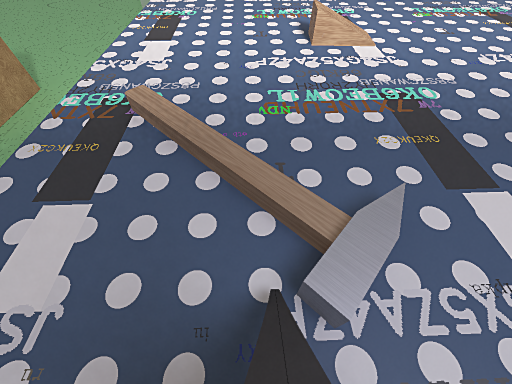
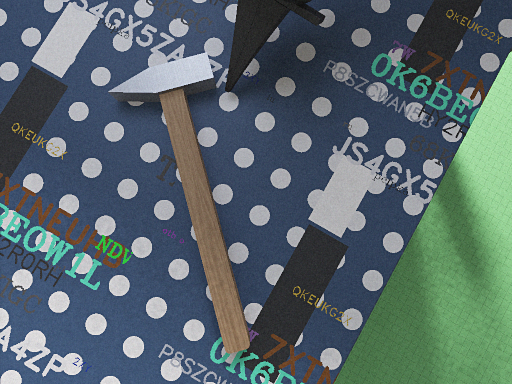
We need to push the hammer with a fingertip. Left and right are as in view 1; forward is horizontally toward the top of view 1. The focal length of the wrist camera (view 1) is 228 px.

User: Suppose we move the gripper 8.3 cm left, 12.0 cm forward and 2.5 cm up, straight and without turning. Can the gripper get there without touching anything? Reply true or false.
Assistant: true

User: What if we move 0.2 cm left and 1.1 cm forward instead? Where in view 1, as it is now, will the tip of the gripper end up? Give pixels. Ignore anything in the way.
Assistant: (270, 273)

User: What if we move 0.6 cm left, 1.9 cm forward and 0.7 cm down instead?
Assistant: (262, 263)
